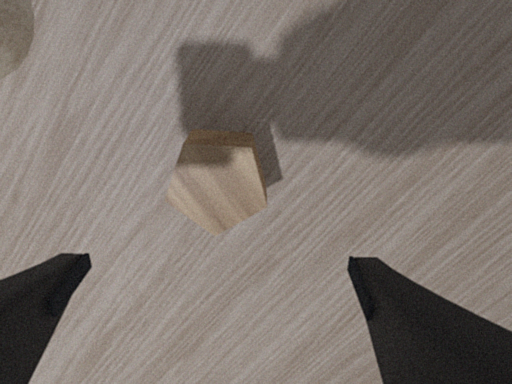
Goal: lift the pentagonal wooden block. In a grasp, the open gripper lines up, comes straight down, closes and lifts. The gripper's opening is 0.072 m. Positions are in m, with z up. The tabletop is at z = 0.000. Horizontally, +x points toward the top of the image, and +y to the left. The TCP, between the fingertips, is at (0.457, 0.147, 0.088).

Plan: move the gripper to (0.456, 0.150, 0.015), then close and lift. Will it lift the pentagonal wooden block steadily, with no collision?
Yes.
